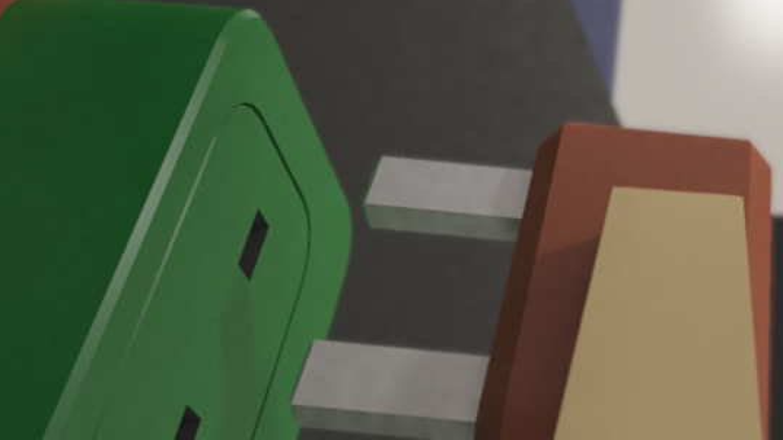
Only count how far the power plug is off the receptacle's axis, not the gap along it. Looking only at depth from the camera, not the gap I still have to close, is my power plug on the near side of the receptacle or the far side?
It's on the near side.
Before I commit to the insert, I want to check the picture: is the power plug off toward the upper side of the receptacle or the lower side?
It's off toward the upper side in the picture.
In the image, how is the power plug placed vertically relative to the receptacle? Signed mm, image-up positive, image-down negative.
+7 mm
